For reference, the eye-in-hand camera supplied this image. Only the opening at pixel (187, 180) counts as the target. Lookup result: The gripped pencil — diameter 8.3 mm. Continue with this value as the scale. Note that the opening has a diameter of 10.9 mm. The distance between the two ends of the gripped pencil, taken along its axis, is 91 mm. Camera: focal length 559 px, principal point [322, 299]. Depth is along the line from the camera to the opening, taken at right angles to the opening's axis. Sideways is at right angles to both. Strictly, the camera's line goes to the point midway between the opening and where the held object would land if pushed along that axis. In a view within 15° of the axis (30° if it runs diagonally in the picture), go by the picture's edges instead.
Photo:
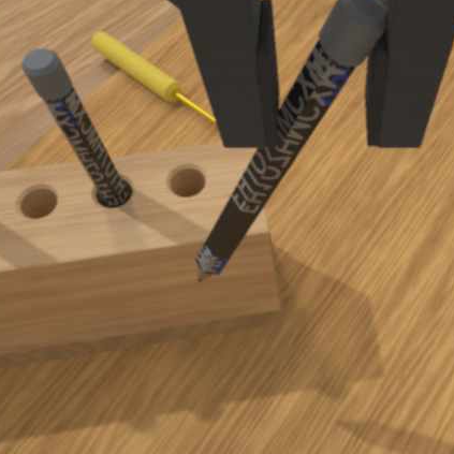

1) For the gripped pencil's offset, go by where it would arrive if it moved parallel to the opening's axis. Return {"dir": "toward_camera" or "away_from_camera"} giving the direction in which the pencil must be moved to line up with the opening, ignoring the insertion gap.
{"dir": "away_from_camera"}
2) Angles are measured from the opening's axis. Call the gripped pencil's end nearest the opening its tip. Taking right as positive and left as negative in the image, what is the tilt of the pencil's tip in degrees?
-25°
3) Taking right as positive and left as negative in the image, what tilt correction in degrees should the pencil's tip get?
25°
